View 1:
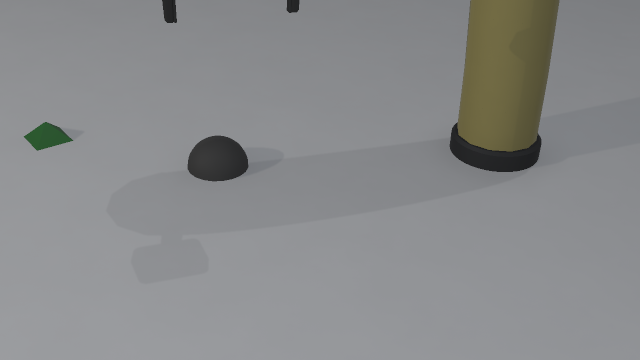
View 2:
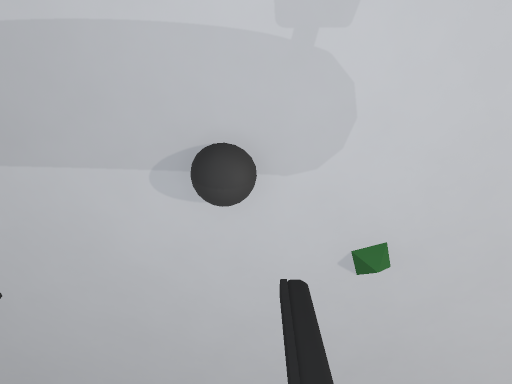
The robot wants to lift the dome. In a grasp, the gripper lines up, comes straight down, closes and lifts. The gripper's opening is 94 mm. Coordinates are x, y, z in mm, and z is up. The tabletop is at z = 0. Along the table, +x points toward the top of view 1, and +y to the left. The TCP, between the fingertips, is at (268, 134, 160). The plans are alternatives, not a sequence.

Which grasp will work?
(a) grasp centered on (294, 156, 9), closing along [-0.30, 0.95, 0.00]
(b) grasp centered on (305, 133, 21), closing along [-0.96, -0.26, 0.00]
(a)

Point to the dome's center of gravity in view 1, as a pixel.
(217, 155)
